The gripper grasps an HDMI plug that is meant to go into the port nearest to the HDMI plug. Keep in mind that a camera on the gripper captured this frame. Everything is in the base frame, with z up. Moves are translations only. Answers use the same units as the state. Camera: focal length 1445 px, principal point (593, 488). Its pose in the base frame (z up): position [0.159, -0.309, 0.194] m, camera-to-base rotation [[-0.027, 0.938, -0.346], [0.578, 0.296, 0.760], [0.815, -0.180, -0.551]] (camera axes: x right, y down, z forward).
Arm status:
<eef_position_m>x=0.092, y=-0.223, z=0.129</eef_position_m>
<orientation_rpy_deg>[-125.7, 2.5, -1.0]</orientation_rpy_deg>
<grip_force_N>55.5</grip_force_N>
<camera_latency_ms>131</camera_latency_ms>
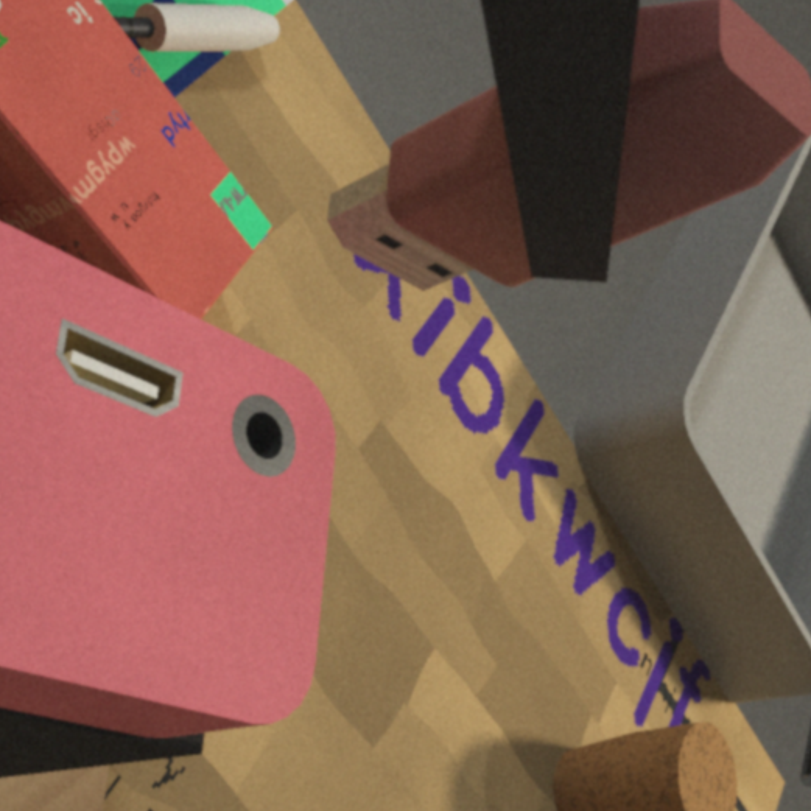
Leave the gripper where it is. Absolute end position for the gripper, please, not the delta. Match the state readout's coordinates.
x=0.092, y=-0.223, z=0.129
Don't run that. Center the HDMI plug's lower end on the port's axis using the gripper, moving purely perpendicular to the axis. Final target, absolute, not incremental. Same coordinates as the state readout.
x=0.094, y=-0.221, z=0.129
